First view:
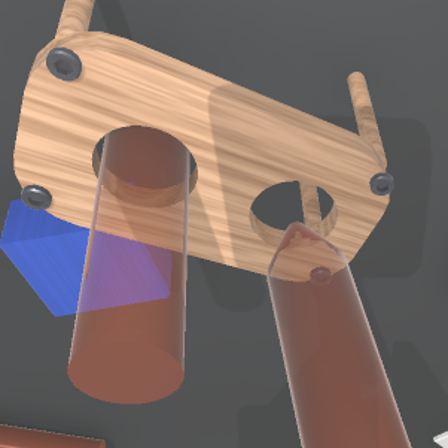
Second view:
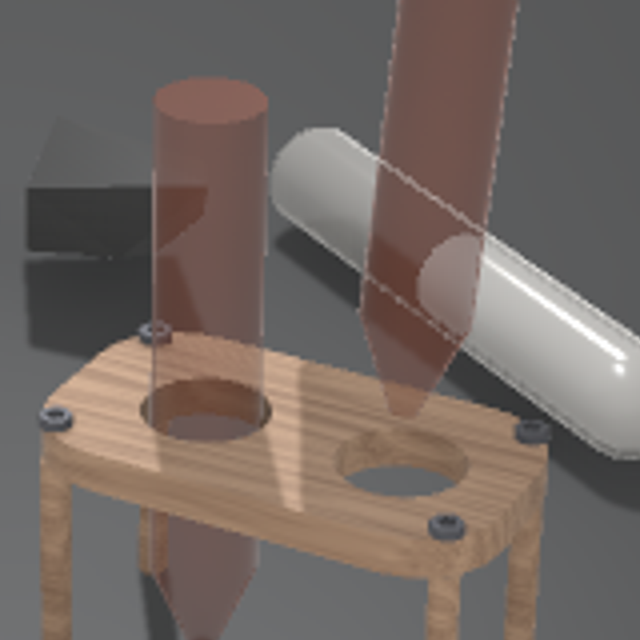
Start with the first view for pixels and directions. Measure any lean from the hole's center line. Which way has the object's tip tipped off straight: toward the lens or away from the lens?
Away from the lens, by 5.7°.

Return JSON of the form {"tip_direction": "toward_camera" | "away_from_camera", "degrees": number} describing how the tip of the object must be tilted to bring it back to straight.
{"tip_direction": "toward_camera", "degrees": 5.7}

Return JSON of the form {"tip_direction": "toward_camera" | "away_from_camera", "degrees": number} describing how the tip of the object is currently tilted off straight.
{"tip_direction": "away_from_camera", "degrees": 5.7}

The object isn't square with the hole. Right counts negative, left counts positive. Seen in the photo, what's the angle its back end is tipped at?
-5.3°

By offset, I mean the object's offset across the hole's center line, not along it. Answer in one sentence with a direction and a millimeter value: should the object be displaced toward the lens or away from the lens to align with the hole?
It should be displaced 2.6 mm away from the lens.
